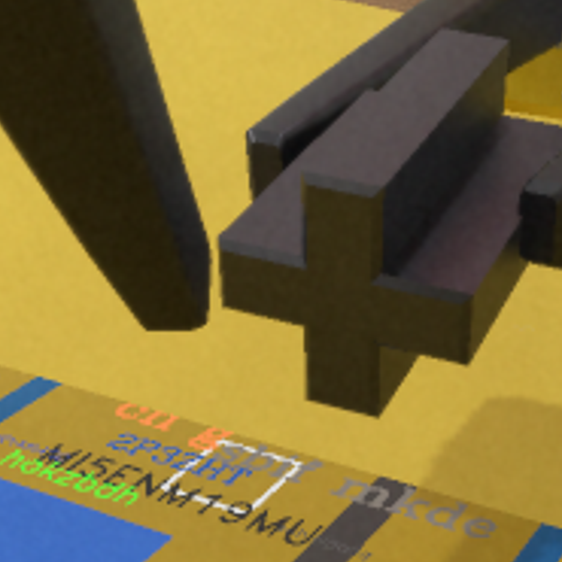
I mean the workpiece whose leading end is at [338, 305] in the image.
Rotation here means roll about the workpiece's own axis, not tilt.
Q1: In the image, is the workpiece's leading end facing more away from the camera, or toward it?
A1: Toward
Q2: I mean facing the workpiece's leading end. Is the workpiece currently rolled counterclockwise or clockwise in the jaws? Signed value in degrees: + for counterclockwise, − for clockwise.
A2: -5
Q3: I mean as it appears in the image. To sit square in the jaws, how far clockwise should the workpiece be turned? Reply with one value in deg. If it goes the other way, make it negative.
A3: -5
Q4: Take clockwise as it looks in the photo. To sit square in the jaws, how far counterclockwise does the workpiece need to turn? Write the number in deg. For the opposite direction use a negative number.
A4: 5
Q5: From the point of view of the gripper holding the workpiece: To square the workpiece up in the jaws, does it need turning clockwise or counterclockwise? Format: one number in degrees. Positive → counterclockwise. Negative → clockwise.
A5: -5
